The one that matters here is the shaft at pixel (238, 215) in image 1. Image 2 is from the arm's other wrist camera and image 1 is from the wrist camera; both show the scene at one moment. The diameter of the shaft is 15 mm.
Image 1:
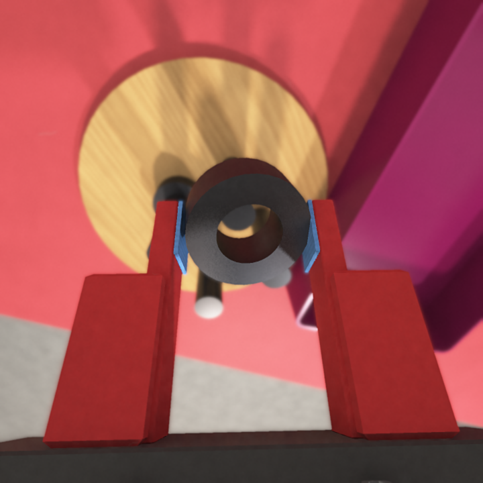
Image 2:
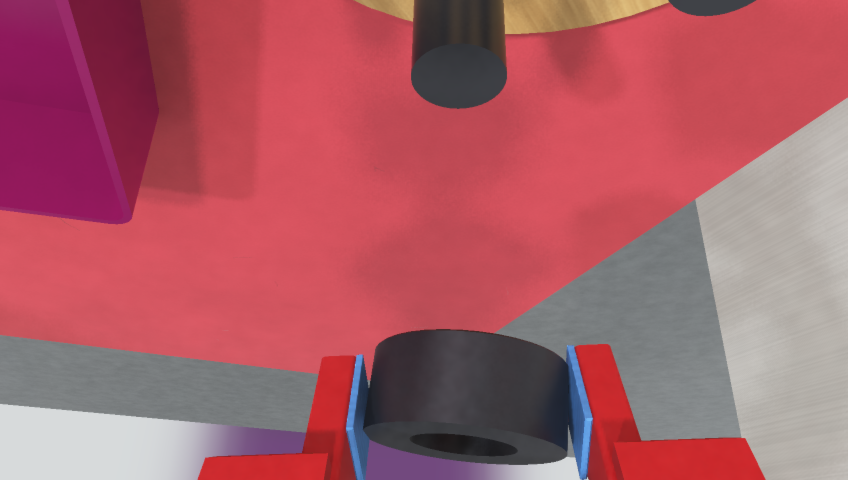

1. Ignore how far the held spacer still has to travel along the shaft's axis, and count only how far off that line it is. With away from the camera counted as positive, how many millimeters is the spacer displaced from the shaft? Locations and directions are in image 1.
-21 mm

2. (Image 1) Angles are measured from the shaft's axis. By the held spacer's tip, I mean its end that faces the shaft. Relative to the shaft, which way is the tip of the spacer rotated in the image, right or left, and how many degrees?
Left, 5.4 degrees
